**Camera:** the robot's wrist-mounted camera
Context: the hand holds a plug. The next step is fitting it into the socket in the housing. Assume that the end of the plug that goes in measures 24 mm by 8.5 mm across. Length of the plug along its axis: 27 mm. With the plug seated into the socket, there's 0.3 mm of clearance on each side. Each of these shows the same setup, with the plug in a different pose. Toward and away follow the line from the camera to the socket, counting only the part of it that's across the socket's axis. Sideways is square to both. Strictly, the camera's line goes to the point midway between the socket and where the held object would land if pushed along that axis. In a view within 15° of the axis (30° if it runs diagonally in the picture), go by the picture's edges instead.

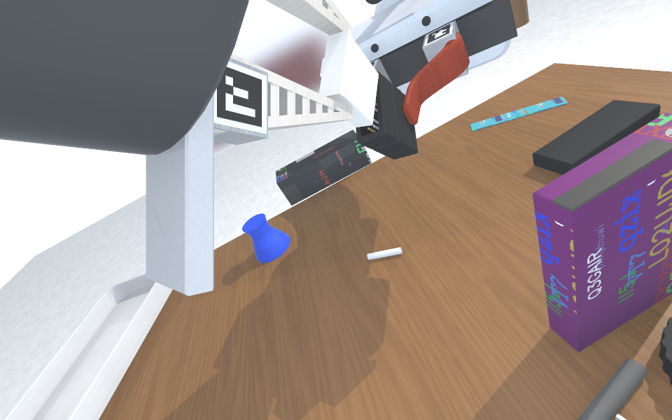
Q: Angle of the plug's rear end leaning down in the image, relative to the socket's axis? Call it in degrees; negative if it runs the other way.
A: -9

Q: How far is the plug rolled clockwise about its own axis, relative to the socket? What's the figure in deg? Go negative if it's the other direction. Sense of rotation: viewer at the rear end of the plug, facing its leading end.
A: 10
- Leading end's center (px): (367, 100)
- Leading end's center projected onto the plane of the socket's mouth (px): (371, 103)

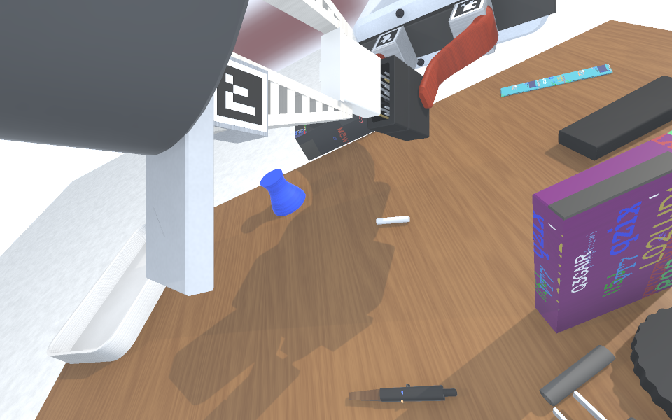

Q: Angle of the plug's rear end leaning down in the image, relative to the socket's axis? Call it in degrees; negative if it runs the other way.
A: 0

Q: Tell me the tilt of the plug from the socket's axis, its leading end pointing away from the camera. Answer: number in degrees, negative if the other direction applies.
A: 0

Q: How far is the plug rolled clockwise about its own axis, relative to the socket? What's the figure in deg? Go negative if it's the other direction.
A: 0
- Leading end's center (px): (372, 88)
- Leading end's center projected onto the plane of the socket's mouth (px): (380, 92)

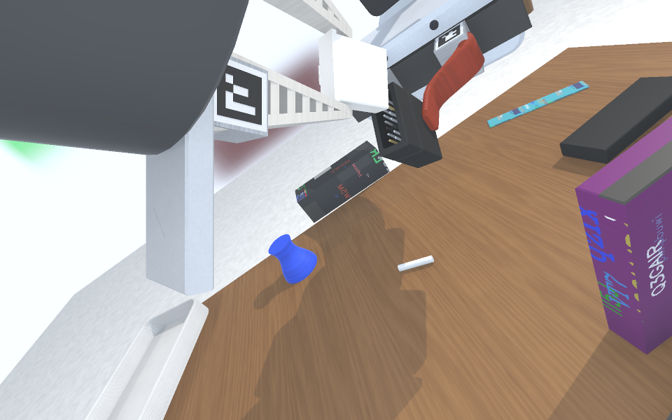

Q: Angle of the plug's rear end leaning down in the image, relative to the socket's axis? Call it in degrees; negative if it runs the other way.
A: 13

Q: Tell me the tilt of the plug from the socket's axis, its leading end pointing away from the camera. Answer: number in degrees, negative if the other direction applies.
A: -8

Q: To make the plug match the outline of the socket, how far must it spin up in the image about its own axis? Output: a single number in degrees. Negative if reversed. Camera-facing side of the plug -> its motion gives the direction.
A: 16
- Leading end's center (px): (380, 82)
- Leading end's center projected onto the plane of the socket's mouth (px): (389, 88)

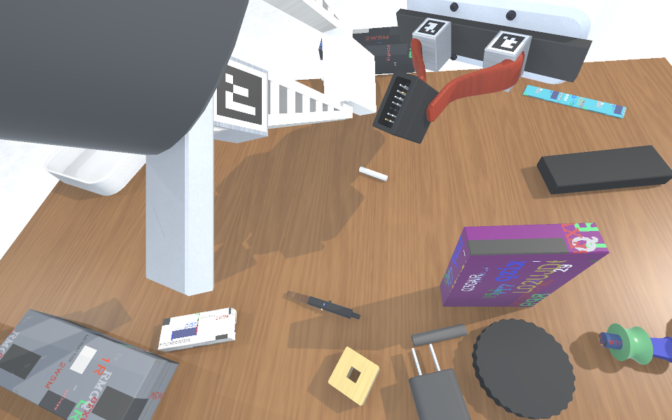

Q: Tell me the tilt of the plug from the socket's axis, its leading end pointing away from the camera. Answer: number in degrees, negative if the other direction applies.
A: 7

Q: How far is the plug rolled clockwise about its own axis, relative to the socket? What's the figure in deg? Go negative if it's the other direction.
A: -28
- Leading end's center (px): (366, 86)
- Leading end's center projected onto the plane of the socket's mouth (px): (397, 102)

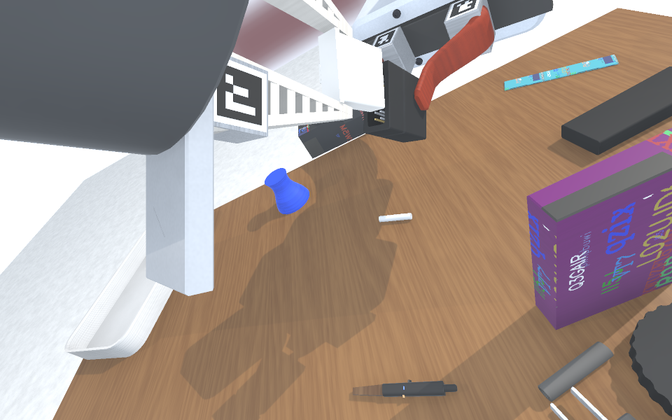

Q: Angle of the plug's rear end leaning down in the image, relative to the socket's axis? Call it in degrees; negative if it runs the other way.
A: 6

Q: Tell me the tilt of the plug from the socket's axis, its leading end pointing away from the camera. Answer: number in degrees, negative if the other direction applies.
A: -1

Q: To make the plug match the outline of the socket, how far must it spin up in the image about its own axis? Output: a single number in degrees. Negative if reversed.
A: 0
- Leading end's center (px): (375, 81)
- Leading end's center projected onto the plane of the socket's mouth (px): (384, 85)

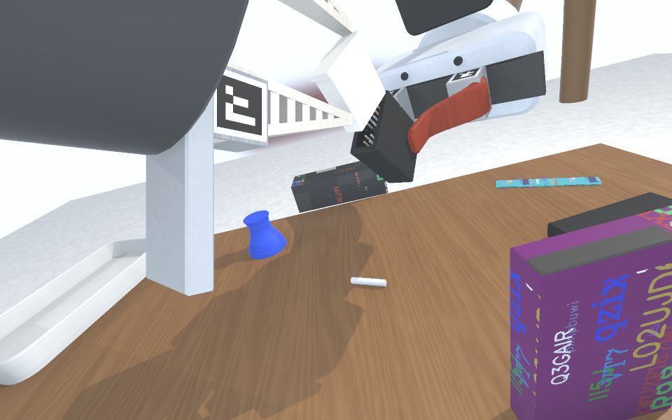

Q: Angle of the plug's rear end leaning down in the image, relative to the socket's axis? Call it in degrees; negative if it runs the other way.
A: -14

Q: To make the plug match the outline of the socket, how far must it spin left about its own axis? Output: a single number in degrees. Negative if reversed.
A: -5
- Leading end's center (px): (366, 112)
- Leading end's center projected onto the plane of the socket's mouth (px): (375, 121)

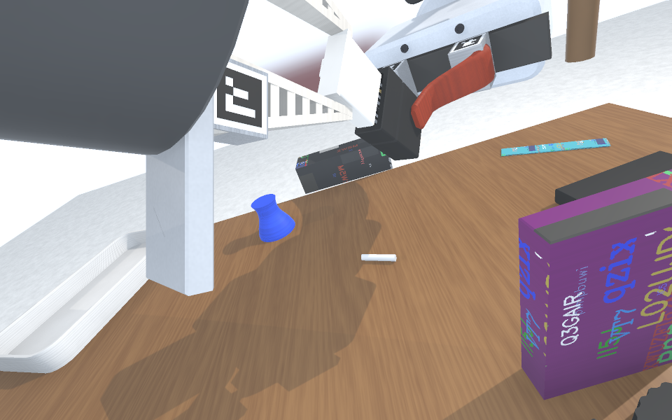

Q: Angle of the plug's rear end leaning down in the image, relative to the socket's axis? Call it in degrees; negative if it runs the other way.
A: -4

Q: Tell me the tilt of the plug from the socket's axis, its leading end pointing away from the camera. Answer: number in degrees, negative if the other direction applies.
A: 2

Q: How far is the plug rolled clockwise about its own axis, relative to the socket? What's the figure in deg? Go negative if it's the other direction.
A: 0
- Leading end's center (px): (369, 101)
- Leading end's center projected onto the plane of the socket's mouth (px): (373, 105)

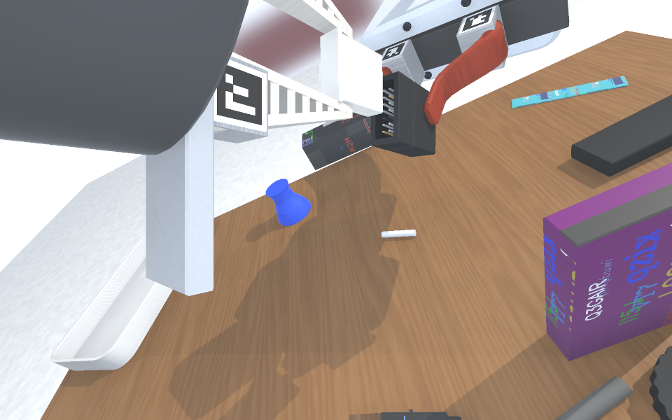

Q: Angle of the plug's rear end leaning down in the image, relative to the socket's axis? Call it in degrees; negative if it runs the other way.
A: 3

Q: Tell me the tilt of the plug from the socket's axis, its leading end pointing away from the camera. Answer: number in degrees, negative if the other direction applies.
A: 0

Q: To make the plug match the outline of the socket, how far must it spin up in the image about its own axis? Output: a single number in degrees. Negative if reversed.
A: 0
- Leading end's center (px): (374, 86)
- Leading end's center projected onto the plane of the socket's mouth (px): (380, 90)
